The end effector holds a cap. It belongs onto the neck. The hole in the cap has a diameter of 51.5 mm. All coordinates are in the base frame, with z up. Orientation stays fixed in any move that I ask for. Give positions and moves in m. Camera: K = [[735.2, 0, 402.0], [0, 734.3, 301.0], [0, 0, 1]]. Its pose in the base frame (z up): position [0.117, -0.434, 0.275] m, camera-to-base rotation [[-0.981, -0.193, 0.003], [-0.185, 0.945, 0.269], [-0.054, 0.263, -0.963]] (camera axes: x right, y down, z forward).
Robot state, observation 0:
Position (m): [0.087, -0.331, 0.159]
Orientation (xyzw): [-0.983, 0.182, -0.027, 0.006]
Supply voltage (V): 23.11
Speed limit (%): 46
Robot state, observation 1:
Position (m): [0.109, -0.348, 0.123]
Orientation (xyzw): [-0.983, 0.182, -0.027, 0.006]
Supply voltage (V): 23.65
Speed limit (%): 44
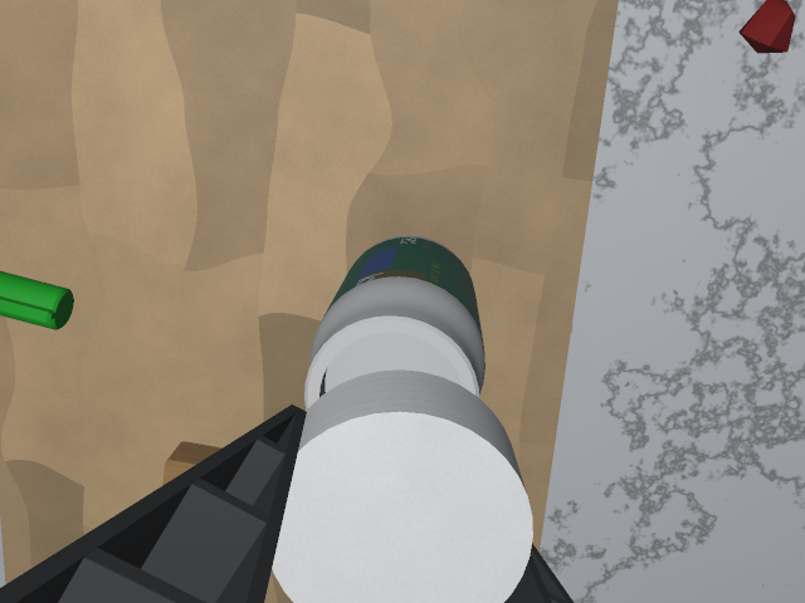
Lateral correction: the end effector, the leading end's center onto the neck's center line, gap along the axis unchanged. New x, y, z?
[0.114, -0.350, 0.123]
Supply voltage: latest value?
23.65 V
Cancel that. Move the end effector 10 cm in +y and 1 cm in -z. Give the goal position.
[0.109, -0.248, 0.113]
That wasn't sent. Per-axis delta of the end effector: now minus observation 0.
[0.022, -0.017, -0.036]
